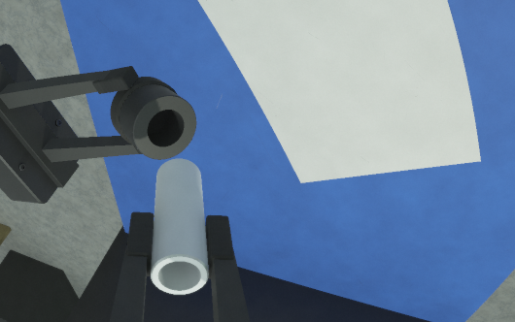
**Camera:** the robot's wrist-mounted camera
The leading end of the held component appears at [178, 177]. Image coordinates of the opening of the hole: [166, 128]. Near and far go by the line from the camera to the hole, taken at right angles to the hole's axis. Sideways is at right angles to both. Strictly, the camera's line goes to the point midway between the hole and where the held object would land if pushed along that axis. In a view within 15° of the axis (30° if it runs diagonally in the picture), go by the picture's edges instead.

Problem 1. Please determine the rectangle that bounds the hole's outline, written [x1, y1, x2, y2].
[147, 109, 184, 146]
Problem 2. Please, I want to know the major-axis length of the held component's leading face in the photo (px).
44
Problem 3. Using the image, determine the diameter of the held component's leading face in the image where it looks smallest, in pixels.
37
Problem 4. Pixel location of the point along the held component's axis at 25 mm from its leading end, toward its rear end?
[179, 219]
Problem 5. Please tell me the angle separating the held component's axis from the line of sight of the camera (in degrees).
33
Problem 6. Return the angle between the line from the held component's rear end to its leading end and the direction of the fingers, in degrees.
0
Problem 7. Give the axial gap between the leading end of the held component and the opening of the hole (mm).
27.6
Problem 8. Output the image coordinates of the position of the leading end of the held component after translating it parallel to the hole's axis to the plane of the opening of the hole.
[151, 149]
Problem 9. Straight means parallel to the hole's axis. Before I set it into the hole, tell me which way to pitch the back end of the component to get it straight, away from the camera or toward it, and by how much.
Away from the camera by 13°
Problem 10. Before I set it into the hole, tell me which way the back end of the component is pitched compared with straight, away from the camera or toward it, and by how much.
Toward the camera by 13°
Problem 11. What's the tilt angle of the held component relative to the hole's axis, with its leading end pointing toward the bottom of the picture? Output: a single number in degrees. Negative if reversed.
-22
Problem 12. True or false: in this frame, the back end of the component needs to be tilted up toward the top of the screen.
True
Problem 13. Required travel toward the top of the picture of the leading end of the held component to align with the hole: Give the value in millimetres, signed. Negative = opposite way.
10.9
